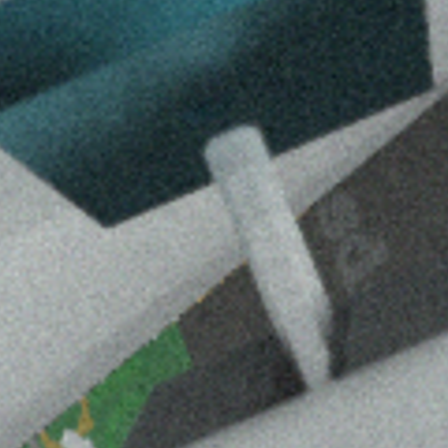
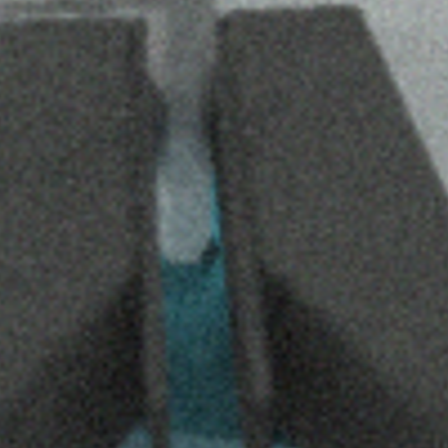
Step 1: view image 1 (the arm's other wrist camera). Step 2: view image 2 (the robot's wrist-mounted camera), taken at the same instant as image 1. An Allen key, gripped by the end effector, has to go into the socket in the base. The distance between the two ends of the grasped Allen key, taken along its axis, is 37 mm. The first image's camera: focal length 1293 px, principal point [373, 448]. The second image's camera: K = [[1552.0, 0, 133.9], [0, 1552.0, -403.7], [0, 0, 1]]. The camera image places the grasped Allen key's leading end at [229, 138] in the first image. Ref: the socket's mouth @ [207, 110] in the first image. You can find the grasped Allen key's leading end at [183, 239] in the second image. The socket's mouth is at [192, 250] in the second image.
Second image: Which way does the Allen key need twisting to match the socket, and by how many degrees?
Clockwise, 8.4°
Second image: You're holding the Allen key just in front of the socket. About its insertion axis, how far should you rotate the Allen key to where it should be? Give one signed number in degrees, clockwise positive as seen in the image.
+8.4°
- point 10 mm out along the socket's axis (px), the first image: [265, 252]
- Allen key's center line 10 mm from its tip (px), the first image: [288, 282]
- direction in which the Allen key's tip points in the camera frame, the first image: [-0.38, -0.92, 0.08]
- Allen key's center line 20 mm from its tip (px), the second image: [181, 103]
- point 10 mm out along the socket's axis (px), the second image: [192, 188]
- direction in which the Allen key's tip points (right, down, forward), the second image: [0.03, 0.70, 0.71]
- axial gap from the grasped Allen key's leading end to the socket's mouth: 2.4 mm
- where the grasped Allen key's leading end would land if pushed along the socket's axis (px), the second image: [183, 252]
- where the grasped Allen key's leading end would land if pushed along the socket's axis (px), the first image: [215, 104]
